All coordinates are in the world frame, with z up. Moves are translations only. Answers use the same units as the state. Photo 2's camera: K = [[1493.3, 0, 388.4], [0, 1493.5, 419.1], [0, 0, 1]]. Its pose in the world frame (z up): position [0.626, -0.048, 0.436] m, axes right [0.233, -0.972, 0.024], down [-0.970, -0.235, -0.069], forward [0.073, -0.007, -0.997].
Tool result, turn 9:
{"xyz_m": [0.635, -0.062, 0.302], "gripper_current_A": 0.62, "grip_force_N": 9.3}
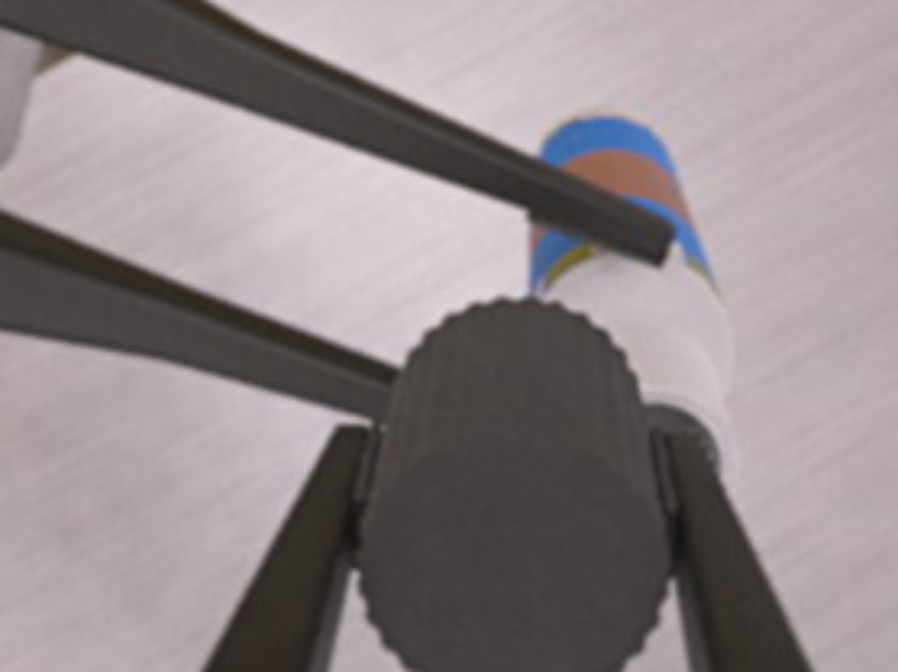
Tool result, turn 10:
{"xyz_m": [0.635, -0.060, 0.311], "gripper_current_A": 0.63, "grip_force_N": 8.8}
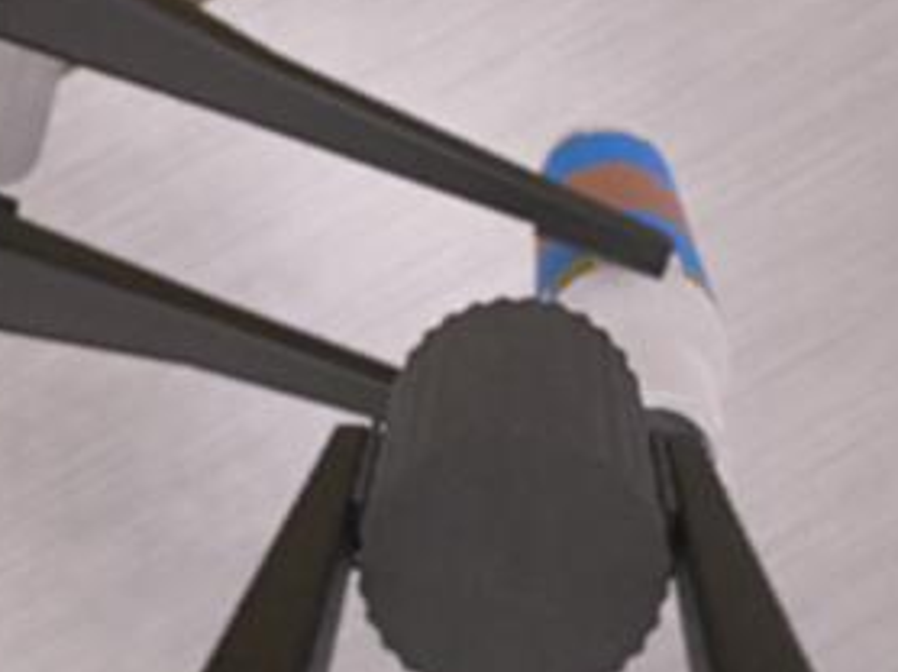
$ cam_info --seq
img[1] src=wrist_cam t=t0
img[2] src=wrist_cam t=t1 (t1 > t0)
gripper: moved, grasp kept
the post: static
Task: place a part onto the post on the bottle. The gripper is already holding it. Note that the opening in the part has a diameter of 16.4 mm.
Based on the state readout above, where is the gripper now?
[0.635, -0.060, 0.311]
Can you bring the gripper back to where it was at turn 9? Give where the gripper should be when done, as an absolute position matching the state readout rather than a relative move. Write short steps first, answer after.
Now at [0.635, -0.060, 0.311]
Move by [0.000, -0.002, -0.009]
x: 0.635 + 0.000 = 0.635
y: -0.060 - 0.002 = -0.062
z: 0.311 - 0.009 = 0.302
=> [0.635, -0.062, 0.302]
